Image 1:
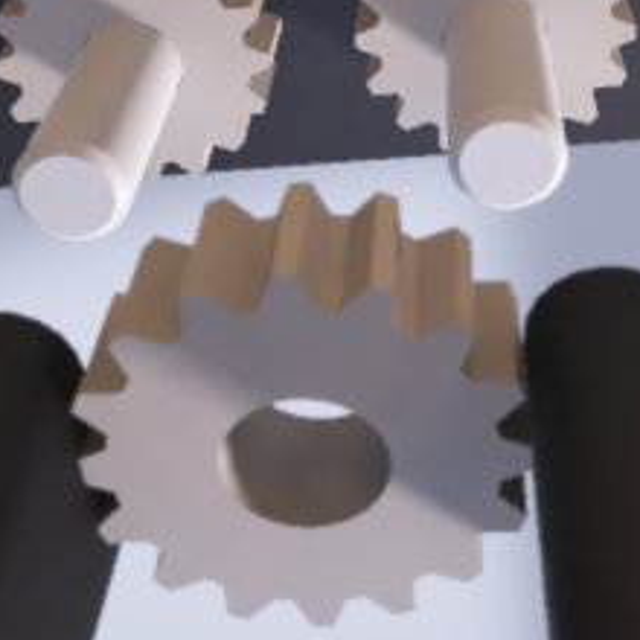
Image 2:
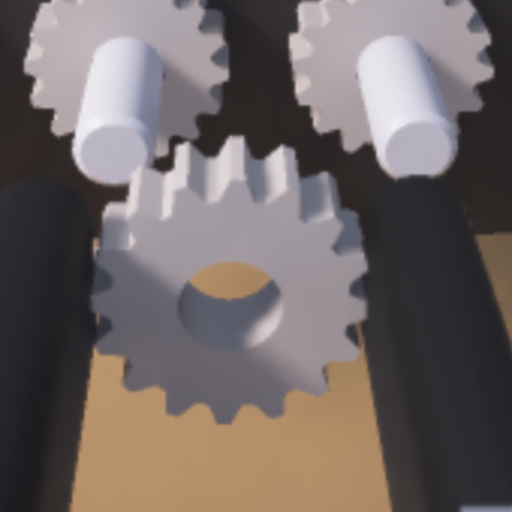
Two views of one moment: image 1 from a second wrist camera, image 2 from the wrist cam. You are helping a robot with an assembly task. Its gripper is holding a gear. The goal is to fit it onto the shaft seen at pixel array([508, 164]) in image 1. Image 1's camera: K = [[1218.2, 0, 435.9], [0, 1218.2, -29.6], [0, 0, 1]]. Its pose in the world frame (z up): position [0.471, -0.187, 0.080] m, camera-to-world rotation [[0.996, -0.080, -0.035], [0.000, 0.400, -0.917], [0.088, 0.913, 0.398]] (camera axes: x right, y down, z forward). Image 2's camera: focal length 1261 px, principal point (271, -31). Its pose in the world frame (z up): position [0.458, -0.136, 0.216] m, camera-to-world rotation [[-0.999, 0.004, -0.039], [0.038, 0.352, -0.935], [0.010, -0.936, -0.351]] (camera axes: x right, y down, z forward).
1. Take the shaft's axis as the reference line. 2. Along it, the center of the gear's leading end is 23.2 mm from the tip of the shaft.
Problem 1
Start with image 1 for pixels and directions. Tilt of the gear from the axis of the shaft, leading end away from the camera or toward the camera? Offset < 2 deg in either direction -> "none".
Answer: none
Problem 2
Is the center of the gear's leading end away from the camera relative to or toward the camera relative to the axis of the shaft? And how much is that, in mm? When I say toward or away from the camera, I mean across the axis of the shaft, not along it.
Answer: Away, 1.4 mm
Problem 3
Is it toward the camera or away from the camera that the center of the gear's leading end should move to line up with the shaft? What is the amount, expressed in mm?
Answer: Toward, 1.4 mm
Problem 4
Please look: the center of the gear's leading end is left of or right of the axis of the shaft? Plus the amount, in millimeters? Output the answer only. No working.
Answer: Left, 14.4 mm
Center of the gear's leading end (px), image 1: (318, 359)
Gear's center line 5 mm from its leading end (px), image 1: (311, 412)
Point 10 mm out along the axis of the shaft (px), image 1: (515, 233)
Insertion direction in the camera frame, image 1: [0.00, -0.40, 0.92]
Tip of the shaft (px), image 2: (113, 154)
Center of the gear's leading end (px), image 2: (229, 257)
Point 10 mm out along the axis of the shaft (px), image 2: (107, 194)
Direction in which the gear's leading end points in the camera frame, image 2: [-0.04, -0.33, 0.94]
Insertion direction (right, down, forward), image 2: [-0.04, -0.35, 0.94]
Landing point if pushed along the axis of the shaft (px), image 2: (228, 154)
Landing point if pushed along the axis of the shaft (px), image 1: (341, 175)
